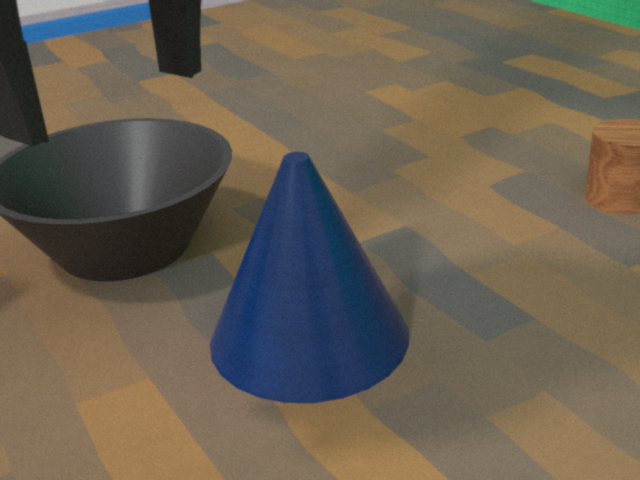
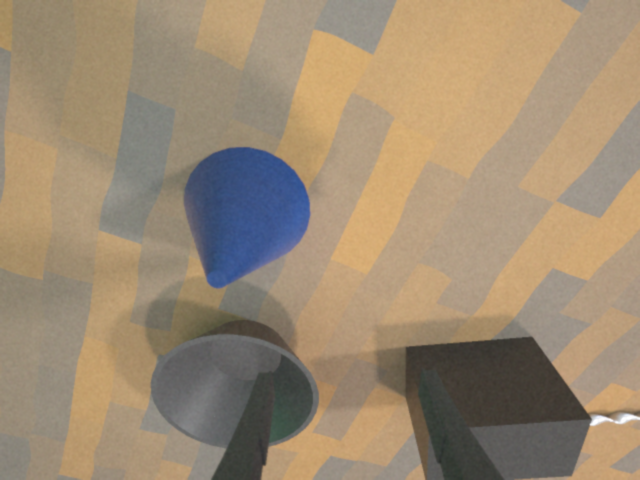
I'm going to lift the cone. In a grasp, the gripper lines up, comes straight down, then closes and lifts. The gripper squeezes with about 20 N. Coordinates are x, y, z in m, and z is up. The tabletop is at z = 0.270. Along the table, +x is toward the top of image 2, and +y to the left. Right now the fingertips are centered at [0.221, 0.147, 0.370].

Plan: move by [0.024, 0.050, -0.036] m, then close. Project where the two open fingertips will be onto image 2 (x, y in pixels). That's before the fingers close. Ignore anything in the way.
[158, 270] and [283, 268]

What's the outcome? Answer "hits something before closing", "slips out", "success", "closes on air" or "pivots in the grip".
success

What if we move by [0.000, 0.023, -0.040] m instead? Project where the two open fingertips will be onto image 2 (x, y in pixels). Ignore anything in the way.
[231, 310] and [346, 308]

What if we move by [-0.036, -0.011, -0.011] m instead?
[307, 423] and [428, 421]
